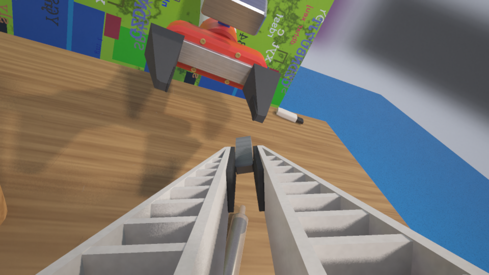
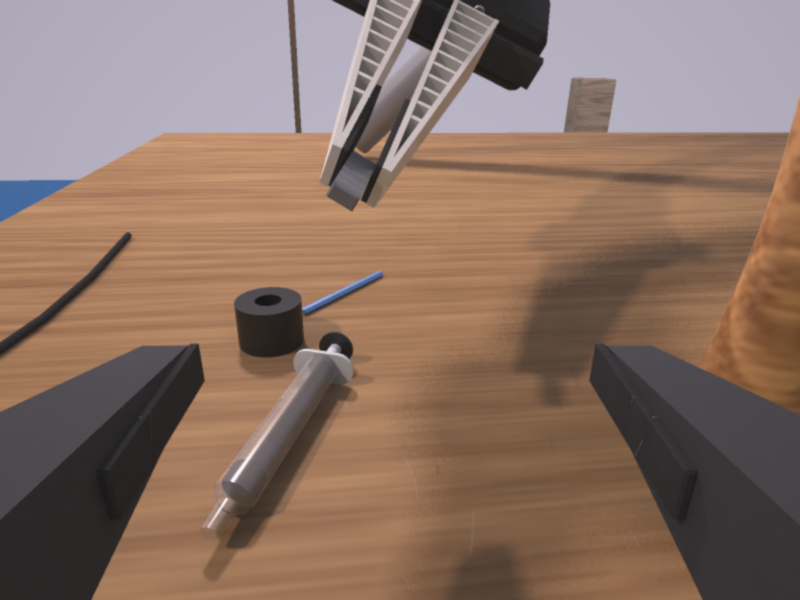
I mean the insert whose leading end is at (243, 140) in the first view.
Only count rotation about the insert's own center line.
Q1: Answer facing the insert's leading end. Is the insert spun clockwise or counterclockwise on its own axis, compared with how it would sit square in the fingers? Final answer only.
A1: Clockwise
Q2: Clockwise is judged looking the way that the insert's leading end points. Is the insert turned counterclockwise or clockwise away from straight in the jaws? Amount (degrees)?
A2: 7° counterclockwise
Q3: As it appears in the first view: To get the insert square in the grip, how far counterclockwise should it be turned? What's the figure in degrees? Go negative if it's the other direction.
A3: -7
